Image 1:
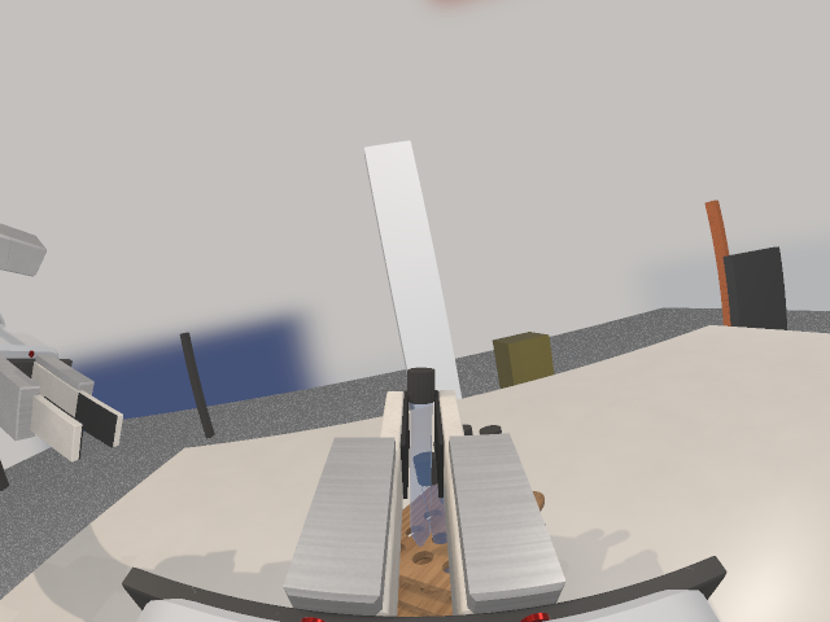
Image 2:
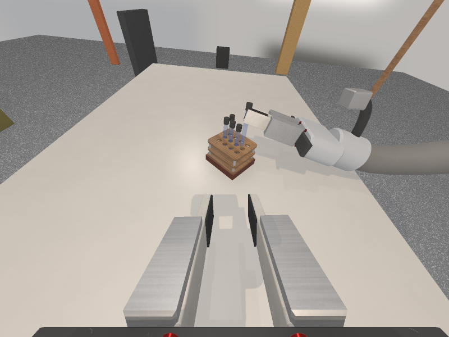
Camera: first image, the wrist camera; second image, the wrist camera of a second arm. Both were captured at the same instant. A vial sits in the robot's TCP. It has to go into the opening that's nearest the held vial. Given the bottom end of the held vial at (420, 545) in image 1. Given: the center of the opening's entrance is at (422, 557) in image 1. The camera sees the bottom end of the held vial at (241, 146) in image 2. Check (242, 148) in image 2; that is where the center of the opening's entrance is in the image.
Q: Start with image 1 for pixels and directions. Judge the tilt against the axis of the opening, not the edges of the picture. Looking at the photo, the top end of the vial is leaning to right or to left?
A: right
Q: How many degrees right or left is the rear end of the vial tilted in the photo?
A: 11° right.
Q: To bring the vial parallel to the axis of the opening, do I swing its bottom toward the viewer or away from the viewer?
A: Toward
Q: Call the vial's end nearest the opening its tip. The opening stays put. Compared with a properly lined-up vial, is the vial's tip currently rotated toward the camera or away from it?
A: The tip is rotated 2° away from the camera.
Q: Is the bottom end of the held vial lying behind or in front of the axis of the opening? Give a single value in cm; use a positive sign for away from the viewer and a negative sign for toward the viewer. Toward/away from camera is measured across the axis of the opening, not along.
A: 0.23
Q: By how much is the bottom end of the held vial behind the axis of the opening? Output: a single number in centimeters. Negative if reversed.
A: 0.23
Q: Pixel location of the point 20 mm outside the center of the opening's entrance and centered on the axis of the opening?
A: (414, 521)
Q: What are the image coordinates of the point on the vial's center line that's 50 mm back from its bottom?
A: (421, 440)
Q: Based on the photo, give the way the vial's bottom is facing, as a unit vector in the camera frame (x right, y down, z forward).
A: [0.00, 1.00, 0.07]
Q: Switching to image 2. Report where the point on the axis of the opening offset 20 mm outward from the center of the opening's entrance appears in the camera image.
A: (244, 140)
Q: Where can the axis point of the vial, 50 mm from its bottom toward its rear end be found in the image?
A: (246, 119)
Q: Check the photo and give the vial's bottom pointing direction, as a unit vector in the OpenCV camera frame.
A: [-0.11, 0.81, 0.57]
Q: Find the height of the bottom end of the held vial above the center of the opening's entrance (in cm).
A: 0.53 cm
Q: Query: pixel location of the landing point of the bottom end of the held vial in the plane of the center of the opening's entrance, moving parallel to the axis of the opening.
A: (241, 148)
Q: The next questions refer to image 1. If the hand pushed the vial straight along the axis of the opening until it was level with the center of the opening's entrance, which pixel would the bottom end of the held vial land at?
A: (422, 554)
